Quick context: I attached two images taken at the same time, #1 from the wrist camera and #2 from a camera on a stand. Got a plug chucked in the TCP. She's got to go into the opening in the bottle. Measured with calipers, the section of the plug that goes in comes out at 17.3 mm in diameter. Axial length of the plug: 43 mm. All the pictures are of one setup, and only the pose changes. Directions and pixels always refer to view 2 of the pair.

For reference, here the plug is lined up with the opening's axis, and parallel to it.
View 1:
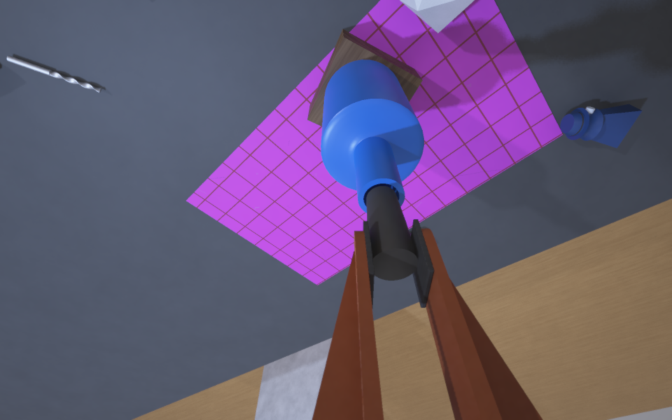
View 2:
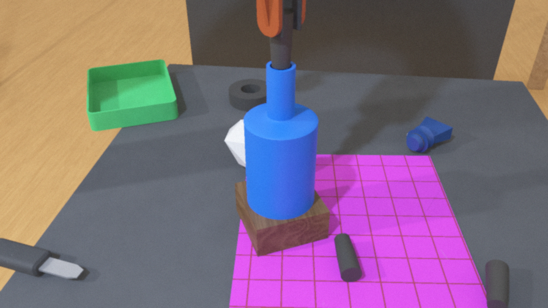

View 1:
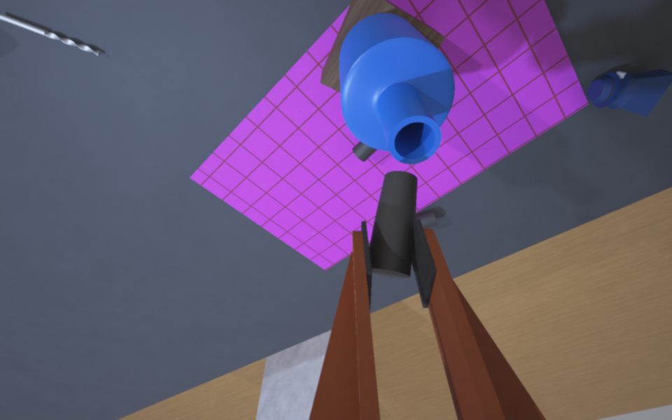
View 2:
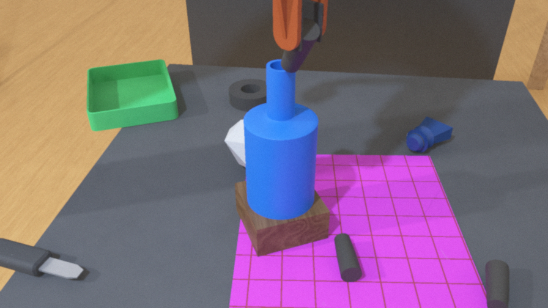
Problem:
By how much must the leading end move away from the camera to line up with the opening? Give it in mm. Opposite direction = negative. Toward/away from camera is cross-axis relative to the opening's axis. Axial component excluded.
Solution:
13.8

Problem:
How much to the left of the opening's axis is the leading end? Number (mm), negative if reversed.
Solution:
-7.0

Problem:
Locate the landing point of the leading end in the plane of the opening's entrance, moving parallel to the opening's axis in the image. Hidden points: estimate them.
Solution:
(290, 73)

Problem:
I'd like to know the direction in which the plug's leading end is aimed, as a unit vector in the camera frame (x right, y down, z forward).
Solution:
[-0.23, 0.39, 0.89]
